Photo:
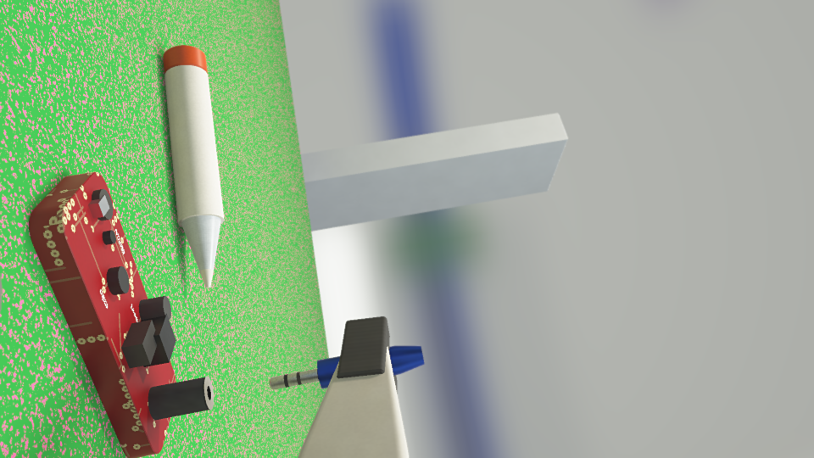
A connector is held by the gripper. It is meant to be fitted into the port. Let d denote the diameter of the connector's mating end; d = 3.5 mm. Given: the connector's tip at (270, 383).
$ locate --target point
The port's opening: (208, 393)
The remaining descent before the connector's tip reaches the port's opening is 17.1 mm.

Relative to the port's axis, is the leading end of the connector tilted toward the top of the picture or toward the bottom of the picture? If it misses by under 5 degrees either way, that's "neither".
neither
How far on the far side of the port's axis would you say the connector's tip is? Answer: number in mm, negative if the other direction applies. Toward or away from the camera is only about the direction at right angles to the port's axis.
-1.0
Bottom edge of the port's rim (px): (209, 400)
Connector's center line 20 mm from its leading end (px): (341, 370)
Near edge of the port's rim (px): (207, 393)
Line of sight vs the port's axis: 75 degrees
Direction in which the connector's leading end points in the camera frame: [-0.98, 0.18, -0.03]
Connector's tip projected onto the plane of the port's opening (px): (208, 395)
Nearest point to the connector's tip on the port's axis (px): (270, 381)
